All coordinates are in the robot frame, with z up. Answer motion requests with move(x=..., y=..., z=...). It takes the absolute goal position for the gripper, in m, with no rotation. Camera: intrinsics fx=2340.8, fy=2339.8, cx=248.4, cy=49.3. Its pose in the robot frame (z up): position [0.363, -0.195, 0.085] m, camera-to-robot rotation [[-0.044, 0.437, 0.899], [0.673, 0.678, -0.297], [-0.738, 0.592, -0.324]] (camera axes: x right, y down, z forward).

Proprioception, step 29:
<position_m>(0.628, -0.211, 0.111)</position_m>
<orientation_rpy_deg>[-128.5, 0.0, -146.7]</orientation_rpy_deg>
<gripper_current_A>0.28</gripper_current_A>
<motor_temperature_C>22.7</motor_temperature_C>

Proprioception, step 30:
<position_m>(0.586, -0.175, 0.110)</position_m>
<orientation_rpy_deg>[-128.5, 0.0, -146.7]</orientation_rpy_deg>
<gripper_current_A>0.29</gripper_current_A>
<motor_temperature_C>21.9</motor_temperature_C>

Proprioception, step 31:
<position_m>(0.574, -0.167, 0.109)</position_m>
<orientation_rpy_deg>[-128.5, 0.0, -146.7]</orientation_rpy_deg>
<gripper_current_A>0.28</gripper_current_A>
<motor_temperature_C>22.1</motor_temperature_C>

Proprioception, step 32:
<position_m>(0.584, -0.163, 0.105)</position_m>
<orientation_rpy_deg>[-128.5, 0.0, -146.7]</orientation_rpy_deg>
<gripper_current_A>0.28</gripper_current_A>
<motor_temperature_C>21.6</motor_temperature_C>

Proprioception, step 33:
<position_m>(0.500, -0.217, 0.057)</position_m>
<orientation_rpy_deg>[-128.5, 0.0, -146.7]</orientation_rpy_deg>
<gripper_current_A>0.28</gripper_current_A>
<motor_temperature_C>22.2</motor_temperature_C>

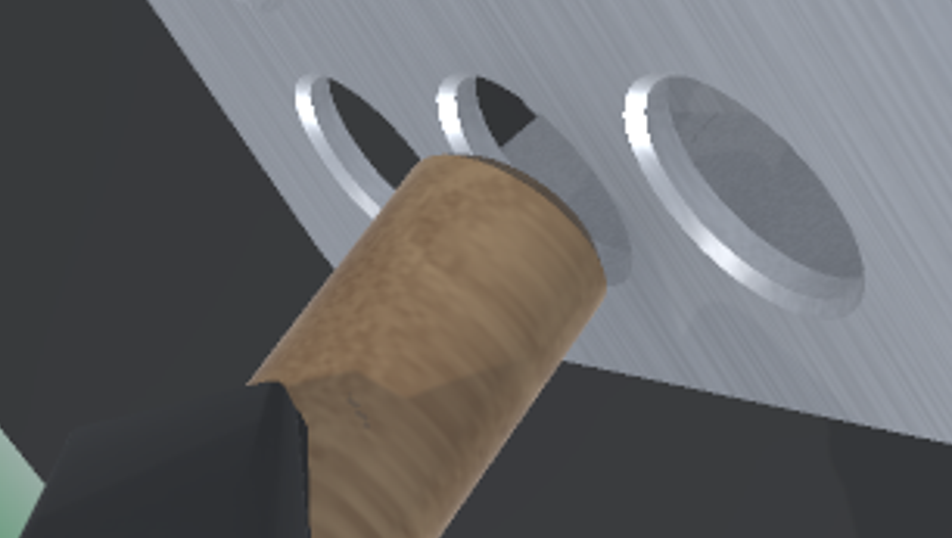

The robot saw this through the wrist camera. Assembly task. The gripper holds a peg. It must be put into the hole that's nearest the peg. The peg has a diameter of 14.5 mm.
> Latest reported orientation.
[-128.5, 0.0, -146.7]

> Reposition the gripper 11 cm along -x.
move(x=0.390, y=-0.217, z=0.057)

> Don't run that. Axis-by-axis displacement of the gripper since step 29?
(-0.128, -0.006, -0.054)
